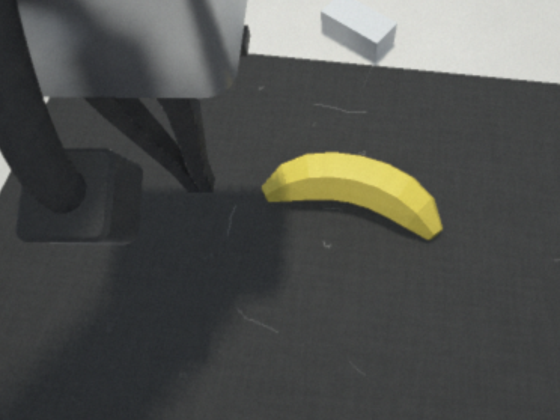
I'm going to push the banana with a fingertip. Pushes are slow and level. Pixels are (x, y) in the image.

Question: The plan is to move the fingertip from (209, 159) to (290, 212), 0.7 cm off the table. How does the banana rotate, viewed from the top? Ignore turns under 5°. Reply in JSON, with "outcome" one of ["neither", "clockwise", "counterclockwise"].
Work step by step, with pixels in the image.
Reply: In the image, it goes mostly right.
The center of mass is at (354, 185). Projected to the push's height, it's at (354, 190).
The push's line passes below the center of mass.
Pushing right, below the center of mass, turns it counterclockwise.
Answer: {"outcome": "counterclockwise"}
